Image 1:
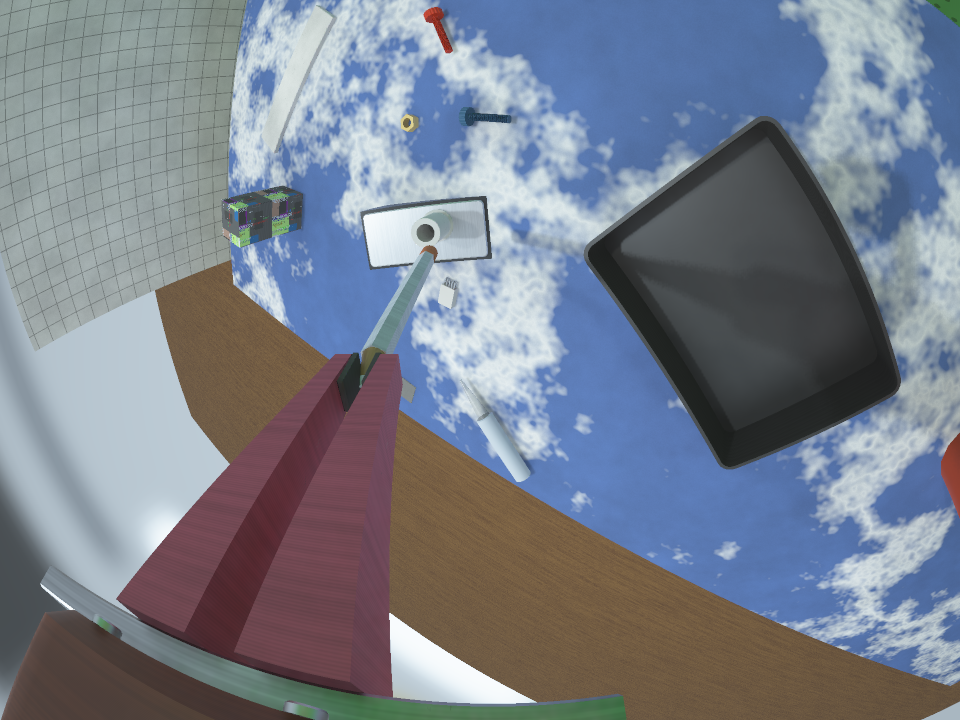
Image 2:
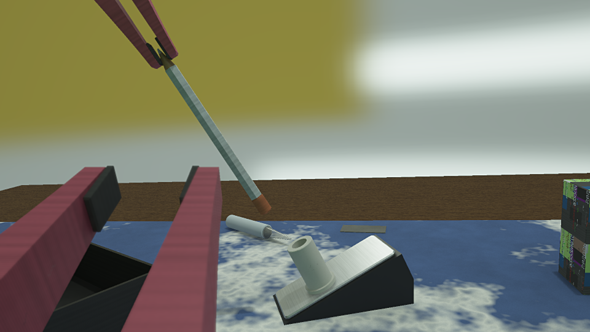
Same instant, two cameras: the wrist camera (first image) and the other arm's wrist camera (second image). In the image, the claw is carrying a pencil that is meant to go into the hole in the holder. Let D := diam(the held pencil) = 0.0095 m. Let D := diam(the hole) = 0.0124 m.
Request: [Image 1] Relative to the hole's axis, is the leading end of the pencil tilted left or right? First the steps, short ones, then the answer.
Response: Leading end at (429, 252)
50 mm back along its center line: (414, 280)
If it were straight, that would be at (405, 274)
The difference has a component of 8.5 px right
At about 2.04 px/mm, that's 8.5 / 2.04 = 4.2 mm
Its back end leans asin(4.2 / 50) = 5° that way, so its leading end points left
Final answer: left

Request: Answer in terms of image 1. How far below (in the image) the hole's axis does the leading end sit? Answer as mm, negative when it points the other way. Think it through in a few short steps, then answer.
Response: Leading end at (429, 252), hole at (425, 233)
Gap along the axis ≈ 31.2 mm
Pushed straight in, it lands at (440, 242)
Its miss has a component of 10.1 px down in the image
Scale that way ≈ 1.48 px/mm
Offset = 10.1 / 1.48 = 6.8 mm
Final answer: +6.8

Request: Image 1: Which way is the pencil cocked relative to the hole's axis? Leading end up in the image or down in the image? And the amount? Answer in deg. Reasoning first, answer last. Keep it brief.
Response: Leading end at (429, 252)
50 mm back along its center line: (414, 280)
If it were straight, that would be at (405, 274)
The difference has a component of 6.4 px down in the image
At about 2.06 px/mm, that's 6.4 / 2.06 = 3.1 mm
Its back end leans asin(3.1 / 50) = 4° that way, so its leading end points up in the image
Final answer: up, 4°
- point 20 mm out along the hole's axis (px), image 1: (417, 238)
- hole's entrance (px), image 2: (299, 243)
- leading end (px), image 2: (266, 211)
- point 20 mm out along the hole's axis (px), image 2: (286, 220)
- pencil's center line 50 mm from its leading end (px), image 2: (228, 155)
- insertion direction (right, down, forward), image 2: [0.45, 0.86, 0.24]
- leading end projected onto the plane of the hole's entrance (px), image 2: (285, 246)

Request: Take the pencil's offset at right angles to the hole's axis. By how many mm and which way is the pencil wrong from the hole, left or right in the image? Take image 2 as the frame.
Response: 9.8 mm left

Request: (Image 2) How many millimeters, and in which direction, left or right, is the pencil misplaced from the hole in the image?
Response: 9.8 mm, left
